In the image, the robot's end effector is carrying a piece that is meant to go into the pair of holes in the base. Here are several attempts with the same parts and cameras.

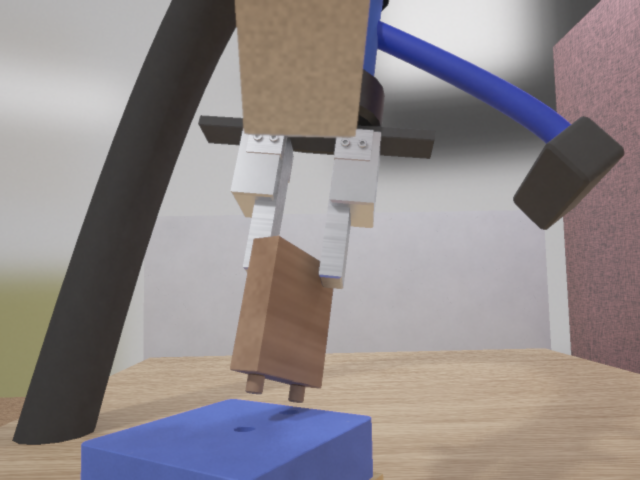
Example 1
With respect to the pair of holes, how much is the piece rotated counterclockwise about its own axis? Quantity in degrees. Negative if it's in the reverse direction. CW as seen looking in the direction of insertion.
-1.0

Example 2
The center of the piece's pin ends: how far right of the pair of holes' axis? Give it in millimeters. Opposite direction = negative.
3.3

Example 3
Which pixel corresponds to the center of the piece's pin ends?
(275, 398)

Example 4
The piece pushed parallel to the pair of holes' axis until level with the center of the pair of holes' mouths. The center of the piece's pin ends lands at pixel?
(275, 416)

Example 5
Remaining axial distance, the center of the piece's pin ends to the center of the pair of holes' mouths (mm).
7.7 mm

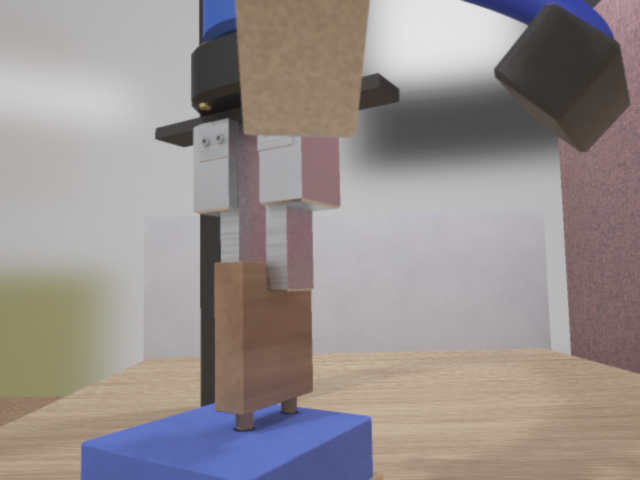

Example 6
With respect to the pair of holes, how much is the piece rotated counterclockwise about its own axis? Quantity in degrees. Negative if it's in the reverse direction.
0.0

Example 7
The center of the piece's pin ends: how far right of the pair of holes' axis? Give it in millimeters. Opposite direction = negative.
0.0

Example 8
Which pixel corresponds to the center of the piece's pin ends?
(268, 419)

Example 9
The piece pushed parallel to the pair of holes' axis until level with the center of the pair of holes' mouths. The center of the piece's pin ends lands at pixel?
(268, 420)

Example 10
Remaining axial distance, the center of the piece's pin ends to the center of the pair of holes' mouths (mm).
0.1 mm

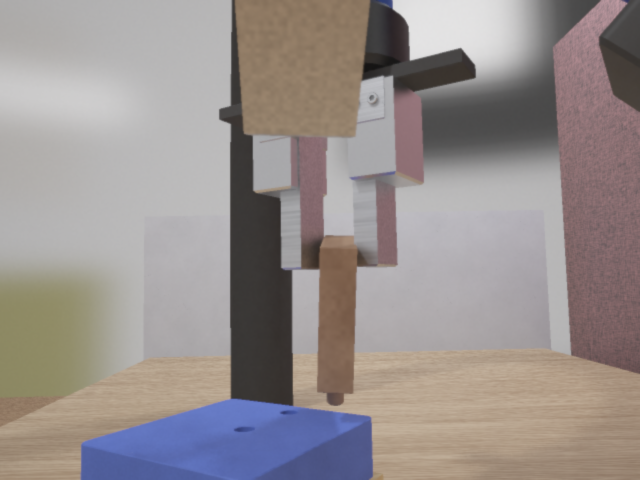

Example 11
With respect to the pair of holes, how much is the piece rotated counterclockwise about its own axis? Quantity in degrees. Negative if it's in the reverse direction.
29.0

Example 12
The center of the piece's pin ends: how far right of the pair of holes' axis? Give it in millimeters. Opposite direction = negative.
29.0

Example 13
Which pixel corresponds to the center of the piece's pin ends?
(335, 388)

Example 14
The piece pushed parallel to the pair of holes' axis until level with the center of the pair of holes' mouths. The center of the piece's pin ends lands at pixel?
(336, 412)

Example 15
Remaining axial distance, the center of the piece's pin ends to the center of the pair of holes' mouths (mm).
10.2 mm

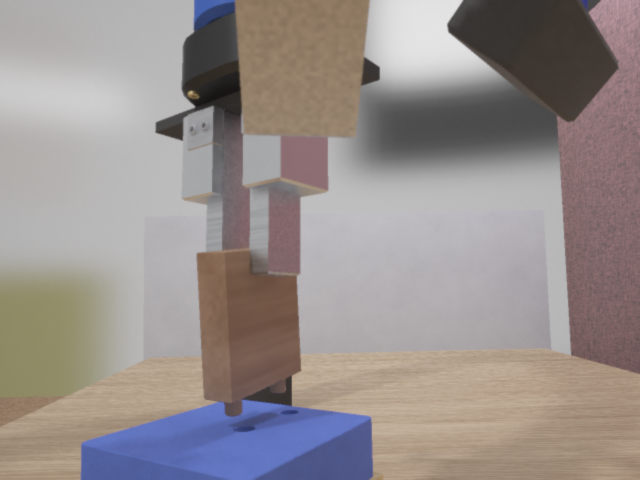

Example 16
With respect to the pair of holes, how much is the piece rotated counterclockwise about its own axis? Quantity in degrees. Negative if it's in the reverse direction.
0.8

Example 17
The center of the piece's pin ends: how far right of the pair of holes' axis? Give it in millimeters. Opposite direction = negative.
-4.5

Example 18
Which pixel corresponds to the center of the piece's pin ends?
(257, 402)

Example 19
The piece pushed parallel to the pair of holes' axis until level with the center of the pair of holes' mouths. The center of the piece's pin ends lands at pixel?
(257, 418)

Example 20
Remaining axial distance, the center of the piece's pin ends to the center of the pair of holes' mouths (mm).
6.6 mm

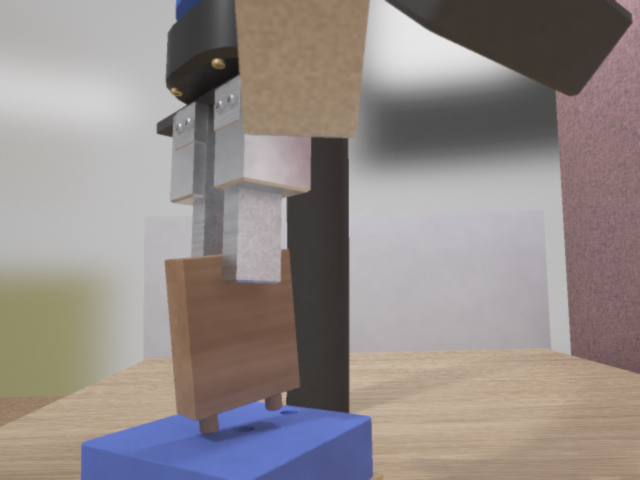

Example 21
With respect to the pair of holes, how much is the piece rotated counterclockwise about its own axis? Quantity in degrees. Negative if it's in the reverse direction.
-15.9

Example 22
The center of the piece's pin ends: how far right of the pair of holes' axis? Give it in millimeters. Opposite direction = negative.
-9.9

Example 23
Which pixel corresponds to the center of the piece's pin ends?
(243, 419)

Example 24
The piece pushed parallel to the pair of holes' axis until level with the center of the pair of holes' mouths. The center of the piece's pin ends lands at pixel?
(243, 429)

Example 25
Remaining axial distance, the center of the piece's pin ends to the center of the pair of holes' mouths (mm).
3.7 mm

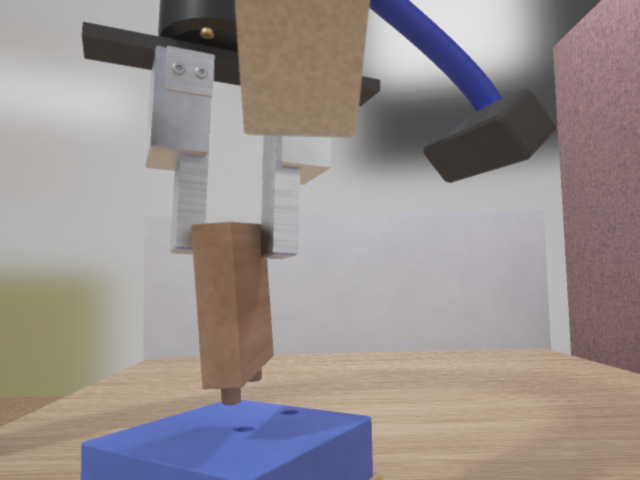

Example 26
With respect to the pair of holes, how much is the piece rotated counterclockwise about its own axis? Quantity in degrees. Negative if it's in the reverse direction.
23.4

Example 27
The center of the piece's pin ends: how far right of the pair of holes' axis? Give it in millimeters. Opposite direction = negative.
-9.7

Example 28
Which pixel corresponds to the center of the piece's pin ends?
(243, 390)

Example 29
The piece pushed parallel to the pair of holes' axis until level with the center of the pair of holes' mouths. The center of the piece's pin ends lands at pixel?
(243, 430)

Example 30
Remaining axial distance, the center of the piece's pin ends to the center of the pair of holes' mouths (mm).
15.1 mm
